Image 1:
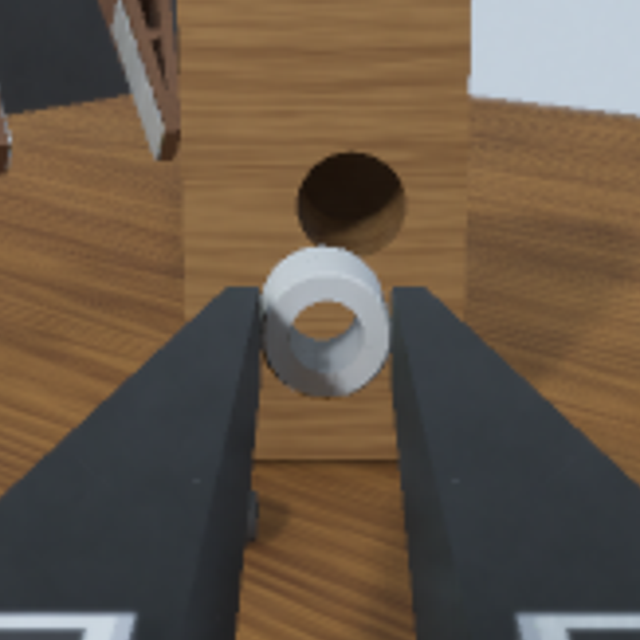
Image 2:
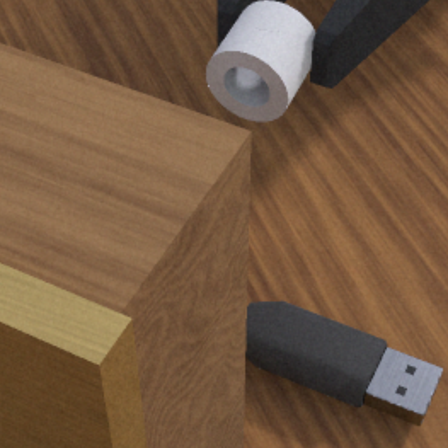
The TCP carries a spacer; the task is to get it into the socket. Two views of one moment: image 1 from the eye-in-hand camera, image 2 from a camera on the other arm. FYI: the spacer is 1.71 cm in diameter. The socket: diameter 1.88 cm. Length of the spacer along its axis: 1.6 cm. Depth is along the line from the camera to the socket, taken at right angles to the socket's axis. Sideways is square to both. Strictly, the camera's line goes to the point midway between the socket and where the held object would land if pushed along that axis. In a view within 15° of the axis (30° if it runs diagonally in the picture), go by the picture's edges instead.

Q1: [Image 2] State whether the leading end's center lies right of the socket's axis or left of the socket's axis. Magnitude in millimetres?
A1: right, 5.6 mm

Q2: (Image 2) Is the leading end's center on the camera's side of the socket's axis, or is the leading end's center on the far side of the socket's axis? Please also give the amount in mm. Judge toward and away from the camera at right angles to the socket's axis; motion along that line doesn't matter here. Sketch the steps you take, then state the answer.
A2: Image 2: leading end at (246,87), socket at (85,242)
Image 1: leading end at (322,306), socket at (351,205)
Let g be the gap along the axis, d the offset away from image 2's camera, and s the offset to the right in image 2
s ≈ 5.6 mm
In image 2 it looks 41.5 mm out along the axis: 0.86 g - 0.52 d + 0.01 s = 41.5
In image 1 it looks 13.6 mm out along the axis: 0.23 g + 0.89 d + 0.38 s = 13.6
Solving: g = 48.4 mm, d = 0.4 mm
=> far side, 0.4 mm

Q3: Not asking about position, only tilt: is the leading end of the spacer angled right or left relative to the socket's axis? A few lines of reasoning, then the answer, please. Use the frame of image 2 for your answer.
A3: Leading end at (246,87)
10 mm back along its center line: (267,54)
If it were straight, that would be at (269,57)
The difference has a component of 3.1 px left
At about 5.18 px/mm, that's 3.1 / 5.18 = 0.6 mm
Its rear end leans asin(0.6 / 10) = 3° that way, so its leading end points right
=> right
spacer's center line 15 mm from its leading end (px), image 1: (326,334)
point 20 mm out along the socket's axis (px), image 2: (147,163)
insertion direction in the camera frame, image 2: [-0.44, 0.68, -0.58]
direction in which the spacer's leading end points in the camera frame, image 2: [-0.41, 0.73, -0.55]
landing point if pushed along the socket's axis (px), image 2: (113,264)
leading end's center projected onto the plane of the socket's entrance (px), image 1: (322,221)

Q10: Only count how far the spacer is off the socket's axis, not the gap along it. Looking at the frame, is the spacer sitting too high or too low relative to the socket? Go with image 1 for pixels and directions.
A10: Too low

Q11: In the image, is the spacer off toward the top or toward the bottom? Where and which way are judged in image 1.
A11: Bottom
